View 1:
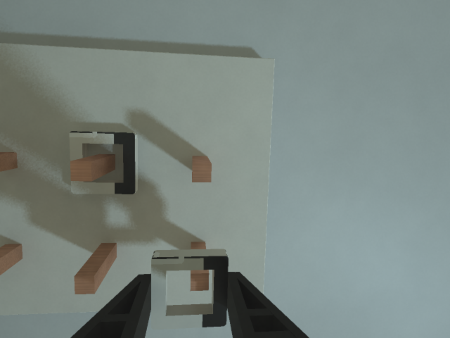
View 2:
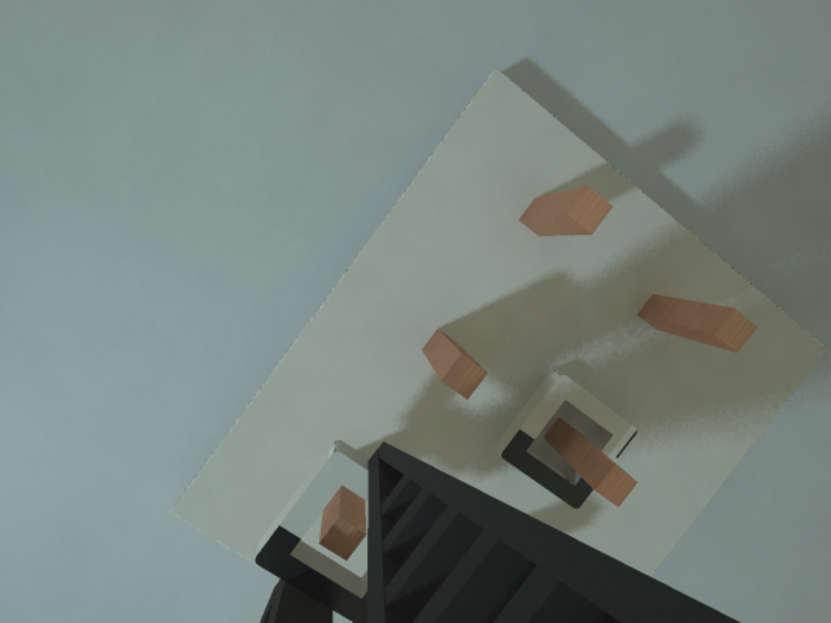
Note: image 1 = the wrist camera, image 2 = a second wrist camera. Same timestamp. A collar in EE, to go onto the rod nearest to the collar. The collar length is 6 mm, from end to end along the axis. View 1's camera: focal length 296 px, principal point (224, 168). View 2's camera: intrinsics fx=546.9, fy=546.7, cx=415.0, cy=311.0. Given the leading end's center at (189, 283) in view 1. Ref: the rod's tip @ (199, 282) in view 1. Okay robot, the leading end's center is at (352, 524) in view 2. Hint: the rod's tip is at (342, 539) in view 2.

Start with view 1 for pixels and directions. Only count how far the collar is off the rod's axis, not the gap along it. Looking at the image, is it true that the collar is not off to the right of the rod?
Yes
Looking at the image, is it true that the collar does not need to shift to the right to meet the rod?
No
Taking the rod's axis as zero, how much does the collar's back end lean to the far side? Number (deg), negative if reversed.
0
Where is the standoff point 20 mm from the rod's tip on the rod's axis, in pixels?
(201, 316)
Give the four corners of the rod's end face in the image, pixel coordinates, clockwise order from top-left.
(190, 273), (209, 273), (208, 290), (190, 291)
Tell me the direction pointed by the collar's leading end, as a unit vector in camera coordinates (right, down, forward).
[-0.12, -0.12, 0.99]
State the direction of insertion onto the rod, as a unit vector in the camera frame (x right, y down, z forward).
[-0.11, -0.12, 0.99]
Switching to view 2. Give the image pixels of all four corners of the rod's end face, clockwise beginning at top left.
(338, 517), (366, 534), (346, 561), (318, 543)
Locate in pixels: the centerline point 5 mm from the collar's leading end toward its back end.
(352, 538)
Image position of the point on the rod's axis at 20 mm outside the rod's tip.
(340, 606)
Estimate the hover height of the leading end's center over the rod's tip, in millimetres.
0.3 mm
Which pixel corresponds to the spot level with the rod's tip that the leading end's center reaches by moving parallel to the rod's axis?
(352, 524)
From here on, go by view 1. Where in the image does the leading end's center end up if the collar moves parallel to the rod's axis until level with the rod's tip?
(189, 283)
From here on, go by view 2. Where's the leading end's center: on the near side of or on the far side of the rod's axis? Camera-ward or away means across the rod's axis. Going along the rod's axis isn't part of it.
near side
